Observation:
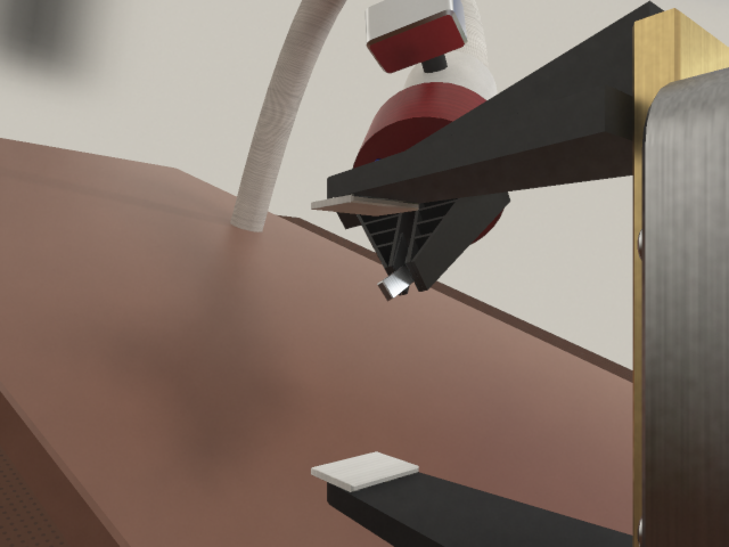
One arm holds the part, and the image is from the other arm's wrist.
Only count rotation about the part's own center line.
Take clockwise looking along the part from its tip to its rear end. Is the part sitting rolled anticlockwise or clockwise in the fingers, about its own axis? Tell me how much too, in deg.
Anticlockwise, 17.6°
